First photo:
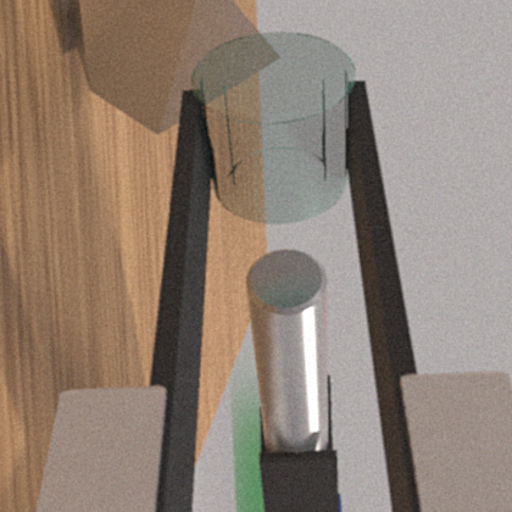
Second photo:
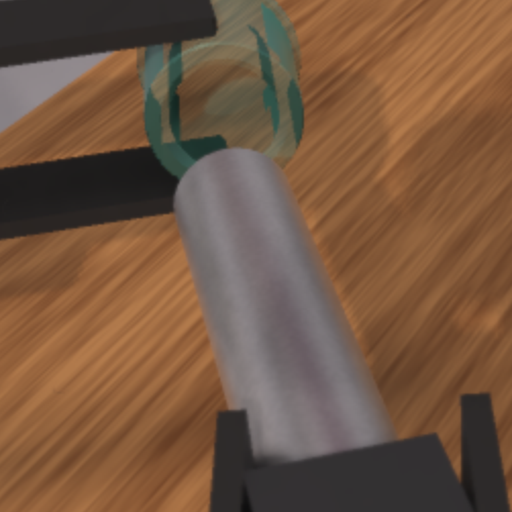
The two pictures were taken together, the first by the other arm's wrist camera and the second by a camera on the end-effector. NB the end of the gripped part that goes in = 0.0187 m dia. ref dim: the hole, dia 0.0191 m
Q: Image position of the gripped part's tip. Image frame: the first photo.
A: (286, 277)

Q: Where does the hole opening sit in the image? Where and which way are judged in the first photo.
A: (279, 180)

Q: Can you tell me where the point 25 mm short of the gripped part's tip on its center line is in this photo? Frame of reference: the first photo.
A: (290, 338)

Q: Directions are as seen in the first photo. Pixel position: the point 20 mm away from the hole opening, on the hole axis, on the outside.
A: (284, 250)

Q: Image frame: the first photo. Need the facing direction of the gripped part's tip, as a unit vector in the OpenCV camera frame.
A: [-0.05, -0.73, -0.69]

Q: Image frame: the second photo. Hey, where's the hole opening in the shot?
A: (224, 121)

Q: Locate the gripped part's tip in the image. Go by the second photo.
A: (232, 200)

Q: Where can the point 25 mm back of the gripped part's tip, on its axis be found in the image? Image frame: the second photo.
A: (261, 282)

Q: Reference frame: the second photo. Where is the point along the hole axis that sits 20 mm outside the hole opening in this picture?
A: (229, 175)

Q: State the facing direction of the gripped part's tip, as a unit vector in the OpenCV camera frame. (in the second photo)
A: [-0.22, -0.64, 0.74]

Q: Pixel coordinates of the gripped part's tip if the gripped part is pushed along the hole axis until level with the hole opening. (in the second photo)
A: (224, 121)

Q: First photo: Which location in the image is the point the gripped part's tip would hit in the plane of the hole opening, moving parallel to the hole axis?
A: (279, 180)

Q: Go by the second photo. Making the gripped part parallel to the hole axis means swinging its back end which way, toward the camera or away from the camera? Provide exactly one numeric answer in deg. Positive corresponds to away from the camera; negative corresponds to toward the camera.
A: 0

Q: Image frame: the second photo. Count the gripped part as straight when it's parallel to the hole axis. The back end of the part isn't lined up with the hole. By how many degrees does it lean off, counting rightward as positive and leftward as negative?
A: +7°

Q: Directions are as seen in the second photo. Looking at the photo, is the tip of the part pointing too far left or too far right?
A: It's pointing too far left.
